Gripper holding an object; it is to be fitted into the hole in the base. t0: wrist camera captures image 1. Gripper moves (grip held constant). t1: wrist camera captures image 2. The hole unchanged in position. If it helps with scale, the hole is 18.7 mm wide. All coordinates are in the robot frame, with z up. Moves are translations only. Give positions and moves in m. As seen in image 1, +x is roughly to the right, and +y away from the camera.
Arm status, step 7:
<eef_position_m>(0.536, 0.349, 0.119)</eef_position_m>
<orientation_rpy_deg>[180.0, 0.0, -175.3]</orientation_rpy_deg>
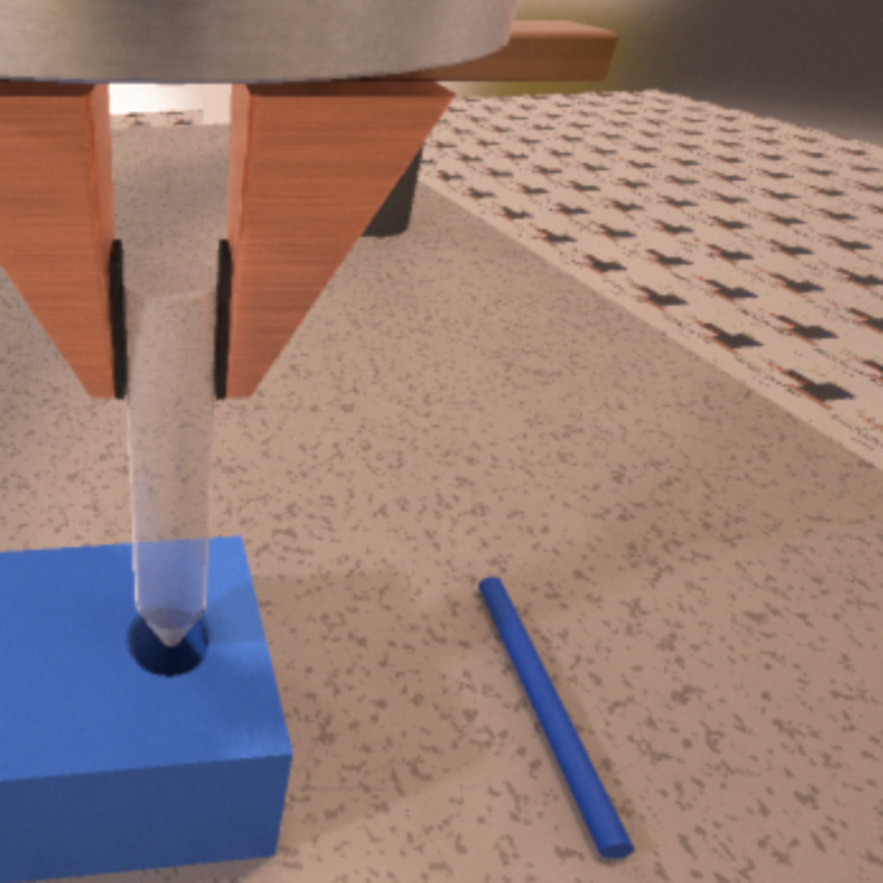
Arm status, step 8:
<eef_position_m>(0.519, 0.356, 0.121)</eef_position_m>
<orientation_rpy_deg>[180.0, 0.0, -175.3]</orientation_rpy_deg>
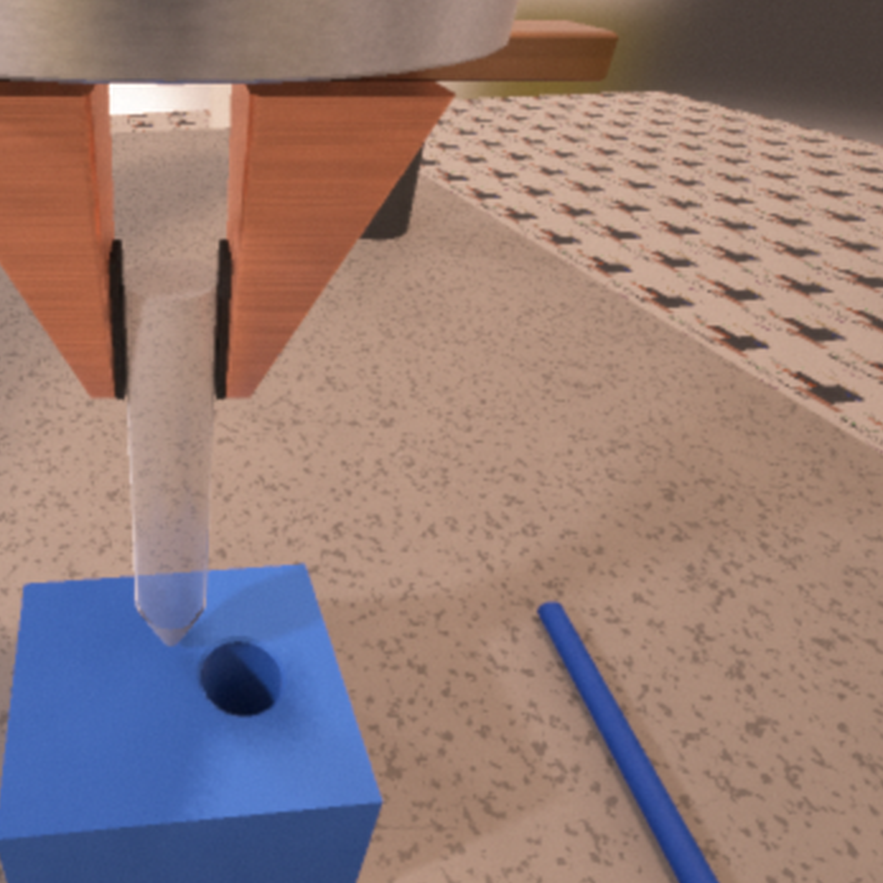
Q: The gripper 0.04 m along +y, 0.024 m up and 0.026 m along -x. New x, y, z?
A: (0.493, 0.396, 0.145)

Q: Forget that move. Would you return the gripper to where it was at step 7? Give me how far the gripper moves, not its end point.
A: (0.017, -0.007, -0.002)
